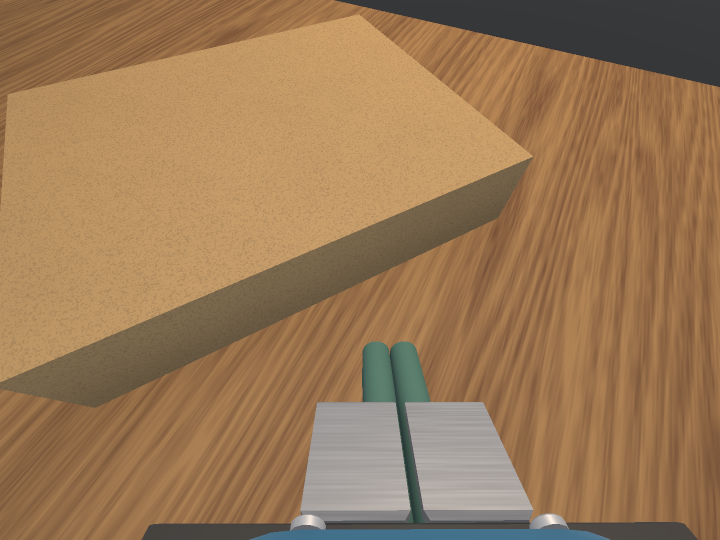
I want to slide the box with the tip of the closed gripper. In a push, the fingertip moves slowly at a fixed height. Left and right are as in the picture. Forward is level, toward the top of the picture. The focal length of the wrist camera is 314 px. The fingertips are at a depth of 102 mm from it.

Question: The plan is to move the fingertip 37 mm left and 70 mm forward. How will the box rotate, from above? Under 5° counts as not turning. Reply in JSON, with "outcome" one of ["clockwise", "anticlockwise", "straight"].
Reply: {"outcome": "straight"}
